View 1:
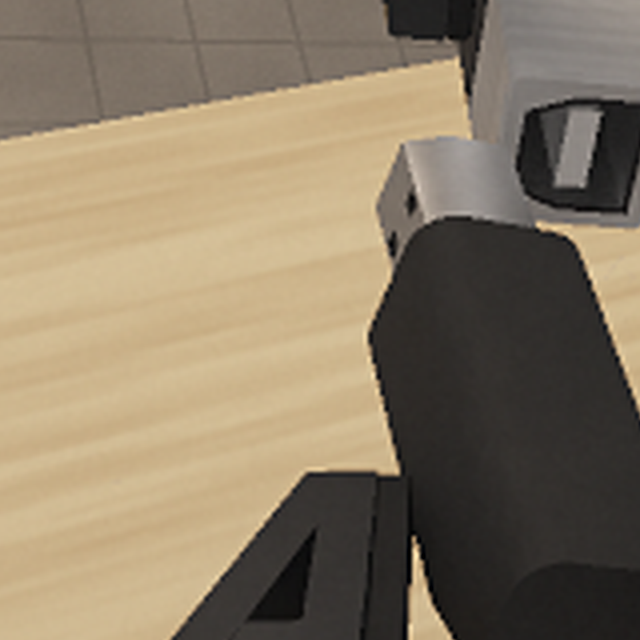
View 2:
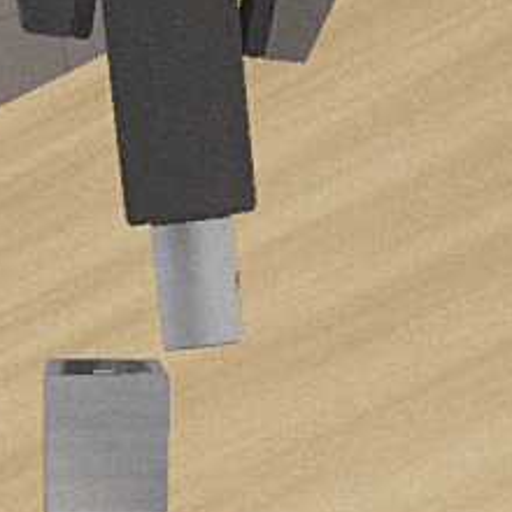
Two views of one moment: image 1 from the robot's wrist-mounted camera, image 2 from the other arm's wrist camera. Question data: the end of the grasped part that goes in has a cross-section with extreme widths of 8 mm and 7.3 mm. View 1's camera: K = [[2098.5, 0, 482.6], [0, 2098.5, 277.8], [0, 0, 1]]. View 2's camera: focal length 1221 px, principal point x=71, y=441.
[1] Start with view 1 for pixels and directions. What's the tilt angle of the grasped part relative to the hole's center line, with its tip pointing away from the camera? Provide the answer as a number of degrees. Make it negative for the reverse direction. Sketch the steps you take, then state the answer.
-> Tip at x=437, y=181
30 mm back along its center line: x=533, y=495
If it were straight, that would be at x=475, y=481
The difference has a component of 26.7 px away from the camera
At about 12.67 px/mm, that's 26.7 / 12.67 = 2.1 mm
Its back end leans asin(2.1 / 30) = 4° that way, so its tip points toward the camera
=> -4

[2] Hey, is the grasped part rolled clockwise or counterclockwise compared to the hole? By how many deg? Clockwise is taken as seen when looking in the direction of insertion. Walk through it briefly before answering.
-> Across its tip, its midline runs from x=387, y=172 to x=486, y=190
Matched to the hole, that would run from x=385, y=180 to x=489, y=181
So it's rolled about 12° clockwise
=> clockwise, 12°

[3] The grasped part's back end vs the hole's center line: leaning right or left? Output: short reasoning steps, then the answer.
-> Tip at x=437, y=181
30 mm back along its center line: x=533, y=495
If it were straight, that would be at x=475, y=481
The difference has a component of 54.2 px right
At about 17.4 px/mm, that's 54.2 / 17.4 = 3.1 mm
Its back end leans asin(3.1 / 30) = 6° that way, so its tip points left
=> right
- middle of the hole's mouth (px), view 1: x=579, y=155
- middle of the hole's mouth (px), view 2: x=104, y=366
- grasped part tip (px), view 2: x=205, y=343
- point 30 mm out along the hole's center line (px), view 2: x=106, y=41
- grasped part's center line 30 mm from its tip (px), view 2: x=173, y=24
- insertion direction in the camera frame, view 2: [0.00, 0.98, 0.21]
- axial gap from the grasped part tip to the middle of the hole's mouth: 2.1 mm
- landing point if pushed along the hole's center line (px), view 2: x=205, y=364
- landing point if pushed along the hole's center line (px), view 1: x=435, y=164
